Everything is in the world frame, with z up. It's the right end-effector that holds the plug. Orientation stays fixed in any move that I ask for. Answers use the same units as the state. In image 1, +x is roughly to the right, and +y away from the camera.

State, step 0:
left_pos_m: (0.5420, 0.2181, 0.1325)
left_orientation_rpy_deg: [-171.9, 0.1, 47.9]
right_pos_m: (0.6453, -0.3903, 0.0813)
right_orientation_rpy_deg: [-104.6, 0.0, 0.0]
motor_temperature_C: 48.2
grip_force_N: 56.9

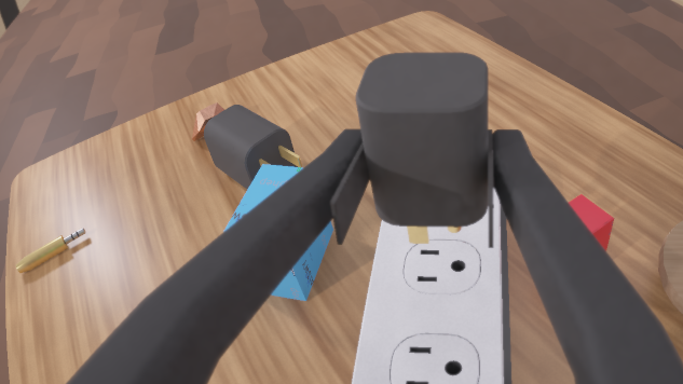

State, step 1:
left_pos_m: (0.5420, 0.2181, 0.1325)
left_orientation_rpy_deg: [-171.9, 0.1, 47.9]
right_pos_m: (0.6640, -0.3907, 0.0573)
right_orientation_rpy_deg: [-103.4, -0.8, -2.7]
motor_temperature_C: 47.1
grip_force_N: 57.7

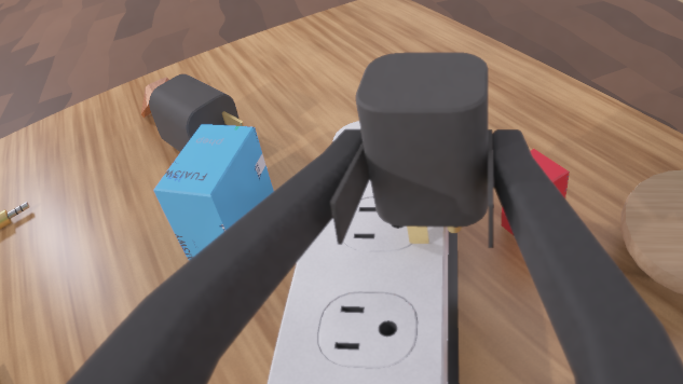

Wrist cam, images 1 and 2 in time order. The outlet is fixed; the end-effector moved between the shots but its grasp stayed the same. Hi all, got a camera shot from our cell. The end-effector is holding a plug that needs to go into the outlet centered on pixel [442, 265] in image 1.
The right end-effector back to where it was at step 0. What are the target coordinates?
(0.6453, -0.3903, 0.0813)
